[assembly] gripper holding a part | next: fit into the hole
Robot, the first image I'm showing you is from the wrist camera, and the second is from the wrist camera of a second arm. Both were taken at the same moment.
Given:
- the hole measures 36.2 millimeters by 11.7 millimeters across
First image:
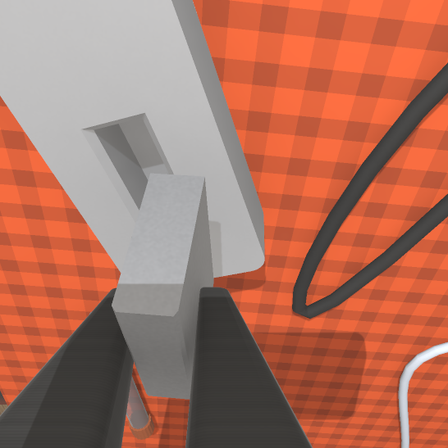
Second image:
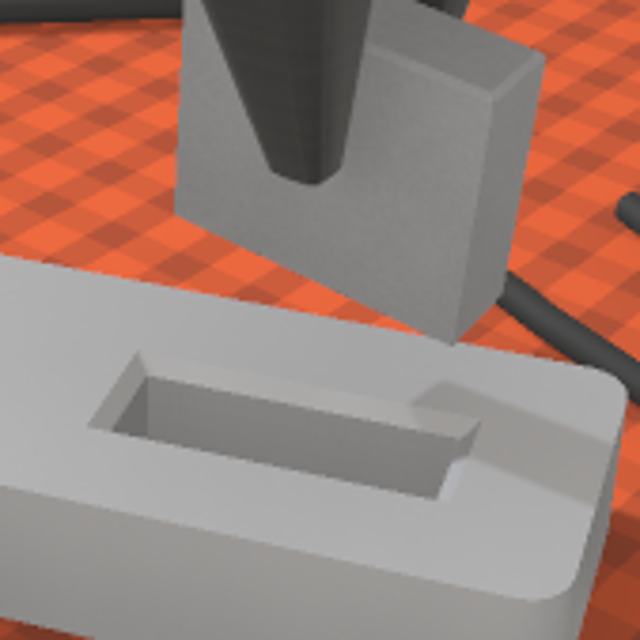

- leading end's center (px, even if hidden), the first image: [186, 231]
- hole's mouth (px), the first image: [149, 191]
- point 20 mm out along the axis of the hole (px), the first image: [136, 249]
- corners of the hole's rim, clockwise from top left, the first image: [91, 134], [140, 122], [197, 238], [156, 246]
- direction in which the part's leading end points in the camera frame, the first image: [0.09, -0.79, 0.60]
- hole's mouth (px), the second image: [285, 423]
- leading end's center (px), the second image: [334, 259]
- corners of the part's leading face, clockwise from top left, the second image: [182, 219], [230, 180], [492, 300], [448, 345]
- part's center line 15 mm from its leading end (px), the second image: [348, 146]
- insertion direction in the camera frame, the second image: [-0.03, 0.84, 0.54]
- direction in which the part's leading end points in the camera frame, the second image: [-0.08, 0.77, 0.64]
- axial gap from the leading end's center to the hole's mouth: 15.2 mm
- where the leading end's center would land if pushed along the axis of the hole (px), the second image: [329, 374]
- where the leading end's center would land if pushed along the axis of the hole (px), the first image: [192, 188]
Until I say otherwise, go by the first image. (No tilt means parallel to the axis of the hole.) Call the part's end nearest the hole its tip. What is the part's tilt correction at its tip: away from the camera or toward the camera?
The tip needs 7° away from the camera.
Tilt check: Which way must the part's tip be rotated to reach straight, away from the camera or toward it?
The tip must be rotated 7° away from the camera.
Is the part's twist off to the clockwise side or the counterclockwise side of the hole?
clockwise
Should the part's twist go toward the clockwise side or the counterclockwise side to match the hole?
counterclockwise
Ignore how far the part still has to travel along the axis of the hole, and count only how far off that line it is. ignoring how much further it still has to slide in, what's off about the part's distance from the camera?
it's too close
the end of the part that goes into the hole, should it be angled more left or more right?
left
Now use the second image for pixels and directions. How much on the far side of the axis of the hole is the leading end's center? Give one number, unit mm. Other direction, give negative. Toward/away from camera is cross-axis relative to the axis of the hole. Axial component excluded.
9.5
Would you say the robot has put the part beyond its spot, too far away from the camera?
Yes
